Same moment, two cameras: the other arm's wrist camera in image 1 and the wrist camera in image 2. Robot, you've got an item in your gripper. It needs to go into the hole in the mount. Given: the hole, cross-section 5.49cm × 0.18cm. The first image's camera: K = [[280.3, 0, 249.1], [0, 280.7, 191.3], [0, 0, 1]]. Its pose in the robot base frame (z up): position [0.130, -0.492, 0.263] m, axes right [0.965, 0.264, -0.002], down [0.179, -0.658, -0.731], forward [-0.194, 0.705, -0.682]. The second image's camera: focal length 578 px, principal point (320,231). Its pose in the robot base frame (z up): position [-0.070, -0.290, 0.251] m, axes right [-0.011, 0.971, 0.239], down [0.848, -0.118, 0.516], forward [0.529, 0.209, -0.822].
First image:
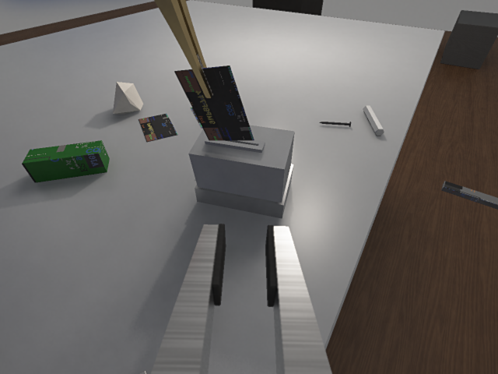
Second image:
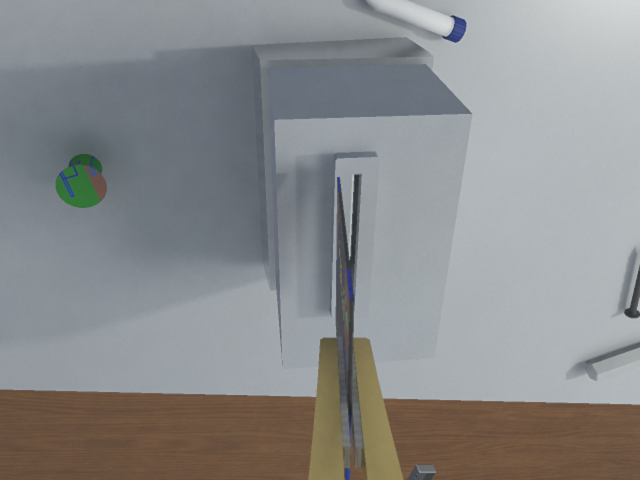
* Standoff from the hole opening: 6.3 mm
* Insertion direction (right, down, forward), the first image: [0.04, 0.64, 0.77]
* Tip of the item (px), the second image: (337,253)
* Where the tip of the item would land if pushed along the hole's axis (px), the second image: (335,243)
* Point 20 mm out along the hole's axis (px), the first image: (233,126)

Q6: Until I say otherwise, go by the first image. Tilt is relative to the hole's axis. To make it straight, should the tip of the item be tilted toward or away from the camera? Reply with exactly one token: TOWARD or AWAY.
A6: TOWARD
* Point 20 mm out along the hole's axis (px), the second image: (363,279)
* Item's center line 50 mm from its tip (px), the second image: (343,328)
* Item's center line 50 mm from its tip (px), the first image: (215,102)
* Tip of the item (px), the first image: (231,140)

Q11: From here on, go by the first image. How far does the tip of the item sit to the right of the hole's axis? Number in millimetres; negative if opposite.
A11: -3.7

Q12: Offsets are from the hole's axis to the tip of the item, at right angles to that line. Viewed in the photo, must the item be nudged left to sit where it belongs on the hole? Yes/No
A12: No
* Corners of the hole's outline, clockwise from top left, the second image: (354,177), (359,177), (352,304), (348,304)

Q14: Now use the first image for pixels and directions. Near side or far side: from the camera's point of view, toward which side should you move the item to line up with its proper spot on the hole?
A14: Far side

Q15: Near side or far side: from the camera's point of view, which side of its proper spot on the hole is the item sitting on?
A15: Near side

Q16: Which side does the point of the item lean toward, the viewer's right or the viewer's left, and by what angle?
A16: The viewer's right, 12.6°

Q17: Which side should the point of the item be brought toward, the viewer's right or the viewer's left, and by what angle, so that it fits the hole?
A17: The viewer's left, 12.6°
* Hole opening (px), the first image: (234,141)
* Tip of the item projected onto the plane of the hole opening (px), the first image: (231,144)
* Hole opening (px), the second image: (353,245)

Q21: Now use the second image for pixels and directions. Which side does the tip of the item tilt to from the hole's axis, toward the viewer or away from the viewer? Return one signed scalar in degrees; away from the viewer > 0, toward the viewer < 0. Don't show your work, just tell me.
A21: +12.3
